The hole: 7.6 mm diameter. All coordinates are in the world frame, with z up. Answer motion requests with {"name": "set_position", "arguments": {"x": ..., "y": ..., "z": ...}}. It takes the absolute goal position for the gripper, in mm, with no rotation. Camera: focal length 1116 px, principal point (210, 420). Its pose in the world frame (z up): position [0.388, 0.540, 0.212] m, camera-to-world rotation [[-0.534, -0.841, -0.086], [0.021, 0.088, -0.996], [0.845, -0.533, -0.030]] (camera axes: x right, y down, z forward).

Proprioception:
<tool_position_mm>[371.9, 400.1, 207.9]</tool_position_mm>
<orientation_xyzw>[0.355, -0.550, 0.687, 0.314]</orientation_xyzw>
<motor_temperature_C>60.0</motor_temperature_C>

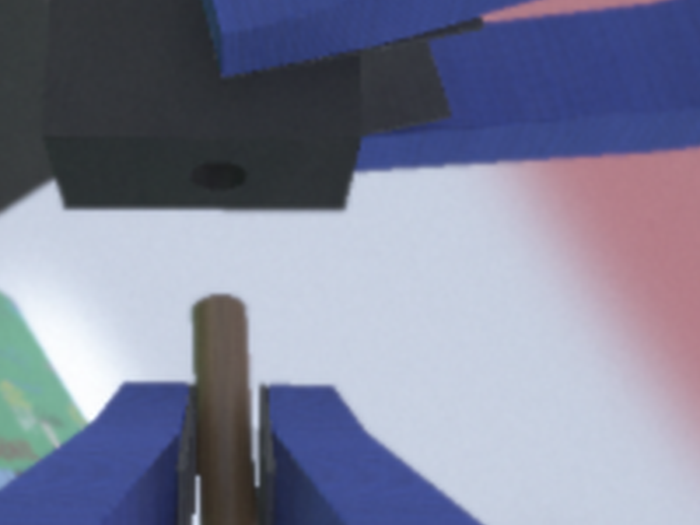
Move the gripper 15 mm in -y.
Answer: {"name": "set_position", "arguments": {"x": 371.9, "y": 385.1, "z": 207.9}}

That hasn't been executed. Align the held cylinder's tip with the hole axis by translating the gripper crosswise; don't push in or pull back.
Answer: {"name": "set_position", "arguments": {"x": 373.5, "y": 404.6, "z": 208.6}}
